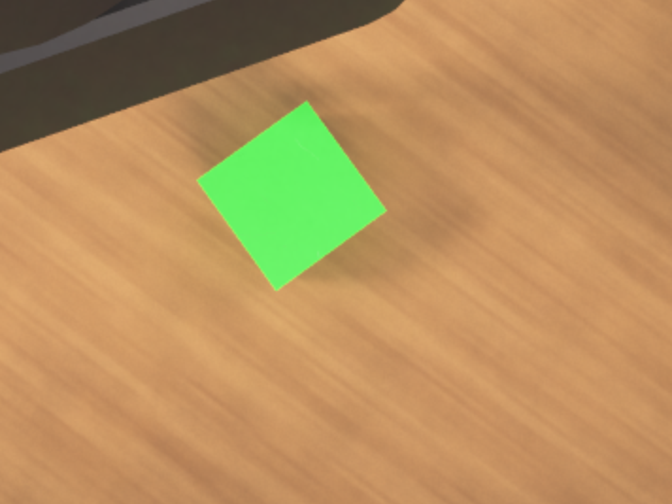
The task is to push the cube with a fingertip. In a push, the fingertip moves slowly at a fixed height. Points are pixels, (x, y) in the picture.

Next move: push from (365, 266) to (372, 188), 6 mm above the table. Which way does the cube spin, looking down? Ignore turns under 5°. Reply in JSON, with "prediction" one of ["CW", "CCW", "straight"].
{"prediction": "CCW"}
